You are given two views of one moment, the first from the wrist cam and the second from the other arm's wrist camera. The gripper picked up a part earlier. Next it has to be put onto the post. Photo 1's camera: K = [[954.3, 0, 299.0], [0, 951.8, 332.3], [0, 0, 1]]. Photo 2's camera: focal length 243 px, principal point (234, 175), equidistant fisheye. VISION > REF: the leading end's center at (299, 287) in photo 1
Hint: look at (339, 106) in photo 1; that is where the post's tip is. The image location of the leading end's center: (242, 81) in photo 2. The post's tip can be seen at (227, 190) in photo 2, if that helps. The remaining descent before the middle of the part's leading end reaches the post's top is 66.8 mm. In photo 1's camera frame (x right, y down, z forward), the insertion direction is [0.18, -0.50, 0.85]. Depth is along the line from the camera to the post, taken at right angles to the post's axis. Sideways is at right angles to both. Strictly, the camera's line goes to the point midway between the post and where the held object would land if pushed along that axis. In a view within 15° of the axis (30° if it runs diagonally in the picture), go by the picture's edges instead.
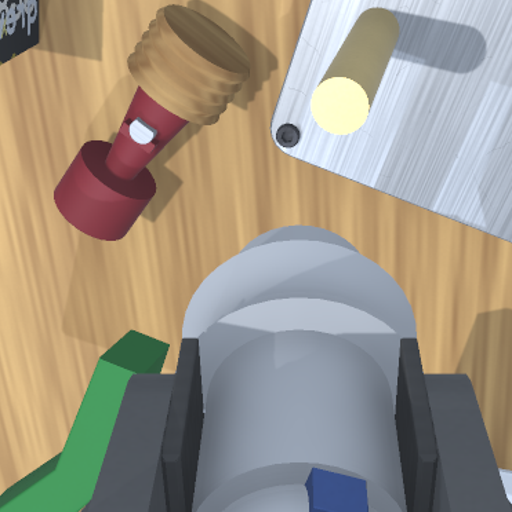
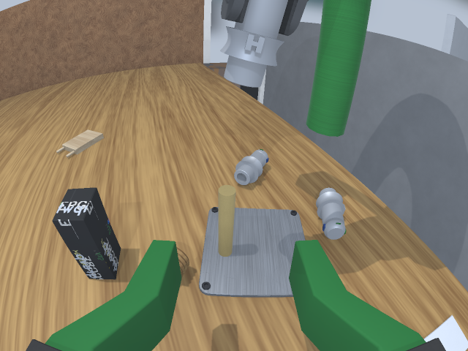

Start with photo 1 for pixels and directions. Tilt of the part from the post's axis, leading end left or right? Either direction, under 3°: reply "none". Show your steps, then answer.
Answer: Leading end at (299, 287)
30 mm back along its center line: (299, 445)
If it were straight, that would be at (244, 426)
The difference has a component of 58.1 px right
At about 10.09 px/mm, that's 58.1 / 10.09 = 5.8 mm
Its tail end leans asin(5.8 / 30) = 11° that way, so its leading end points left
Answer: left
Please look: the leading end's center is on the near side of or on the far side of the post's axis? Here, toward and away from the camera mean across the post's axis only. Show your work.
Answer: Photo 1: leading end at (299, 287), post at (339, 106)
Photo 2: leading end at (242, 81), post at (227, 190)
Let g be the gap along the axis, d the offset away from photo 1's camera, and s the offset to the right in photo 1
s ≈ 5.4 mm
In photo 1 it looks 22.1 mm out along the axis: 0.32 g + 0.95 d - 0.04 s = 22.1
In photo 2 it looks 51.2 mm out along the axis: 0.78 g - 0.62 d - 0.05 s = 51.2
Solving: g = 66.8 mm, d = 1.0 mm
Answer: far side
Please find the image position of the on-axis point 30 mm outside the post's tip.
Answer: (312, 162)
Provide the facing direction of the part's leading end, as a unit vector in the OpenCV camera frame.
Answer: [0.00, -0.56, 0.83]
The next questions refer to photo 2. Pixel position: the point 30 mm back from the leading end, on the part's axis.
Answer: (259, 20)
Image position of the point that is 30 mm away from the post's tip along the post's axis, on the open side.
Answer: (228, 146)
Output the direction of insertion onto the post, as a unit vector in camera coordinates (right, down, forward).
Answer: [-0.04, 0.82, 0.58]
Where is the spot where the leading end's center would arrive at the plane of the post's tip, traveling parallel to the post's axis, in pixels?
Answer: (235, 192)
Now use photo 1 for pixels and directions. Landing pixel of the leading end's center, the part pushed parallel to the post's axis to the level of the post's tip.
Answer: (364, 123)
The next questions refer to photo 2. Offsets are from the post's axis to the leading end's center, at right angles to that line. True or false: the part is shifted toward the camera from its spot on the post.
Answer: True
